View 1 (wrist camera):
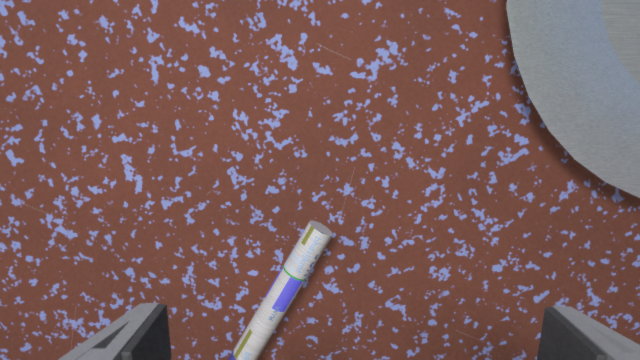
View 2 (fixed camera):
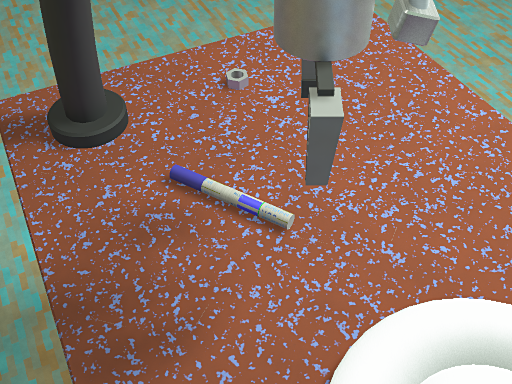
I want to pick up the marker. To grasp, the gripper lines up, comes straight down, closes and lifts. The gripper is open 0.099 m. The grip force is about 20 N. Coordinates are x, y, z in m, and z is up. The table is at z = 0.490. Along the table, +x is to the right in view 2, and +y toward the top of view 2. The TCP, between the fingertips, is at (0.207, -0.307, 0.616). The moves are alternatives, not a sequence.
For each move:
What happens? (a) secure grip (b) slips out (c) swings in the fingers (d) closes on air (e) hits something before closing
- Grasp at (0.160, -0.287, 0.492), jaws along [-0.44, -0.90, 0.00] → a
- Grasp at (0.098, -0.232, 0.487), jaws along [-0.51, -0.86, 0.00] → e
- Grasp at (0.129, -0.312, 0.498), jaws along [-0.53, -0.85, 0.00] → e
